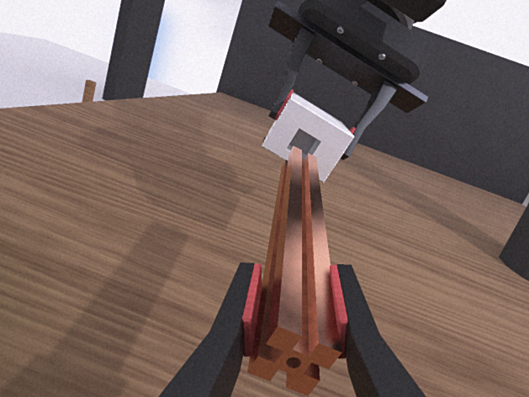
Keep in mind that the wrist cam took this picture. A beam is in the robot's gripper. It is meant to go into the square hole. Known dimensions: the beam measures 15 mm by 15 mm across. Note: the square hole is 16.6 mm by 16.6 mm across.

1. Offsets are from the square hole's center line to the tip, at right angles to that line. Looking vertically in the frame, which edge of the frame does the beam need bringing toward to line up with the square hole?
The top edge
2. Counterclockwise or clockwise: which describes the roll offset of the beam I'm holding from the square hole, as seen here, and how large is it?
Counterclockwise, 4°.
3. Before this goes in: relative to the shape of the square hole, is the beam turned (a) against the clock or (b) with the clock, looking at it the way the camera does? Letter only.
a
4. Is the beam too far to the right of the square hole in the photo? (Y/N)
N
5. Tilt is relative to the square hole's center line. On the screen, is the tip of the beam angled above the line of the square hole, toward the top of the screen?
Yes
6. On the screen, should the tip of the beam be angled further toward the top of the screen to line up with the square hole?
No
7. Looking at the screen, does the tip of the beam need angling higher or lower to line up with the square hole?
Lower
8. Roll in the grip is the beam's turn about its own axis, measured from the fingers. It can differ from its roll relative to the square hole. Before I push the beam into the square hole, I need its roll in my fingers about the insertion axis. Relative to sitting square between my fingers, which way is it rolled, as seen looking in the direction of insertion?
Clockwise
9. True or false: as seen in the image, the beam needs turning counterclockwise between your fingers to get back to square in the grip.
True
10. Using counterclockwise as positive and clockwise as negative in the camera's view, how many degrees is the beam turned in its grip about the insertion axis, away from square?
-27°
